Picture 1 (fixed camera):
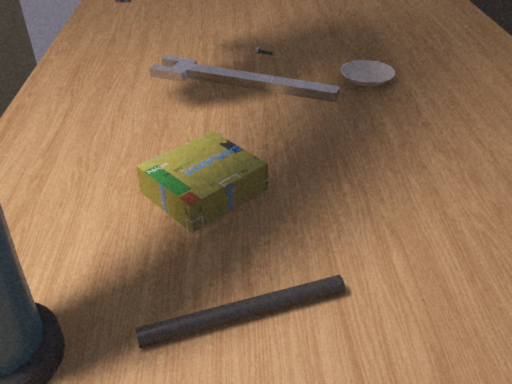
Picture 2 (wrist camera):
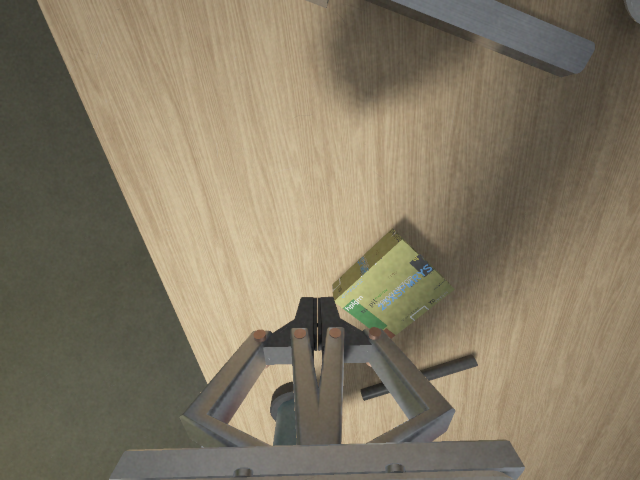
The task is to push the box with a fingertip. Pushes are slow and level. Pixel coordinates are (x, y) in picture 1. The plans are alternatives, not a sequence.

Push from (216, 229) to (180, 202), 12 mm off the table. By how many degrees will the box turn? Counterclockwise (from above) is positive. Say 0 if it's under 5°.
-34

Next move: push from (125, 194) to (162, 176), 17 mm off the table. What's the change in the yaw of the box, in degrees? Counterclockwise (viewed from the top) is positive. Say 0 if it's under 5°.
-16
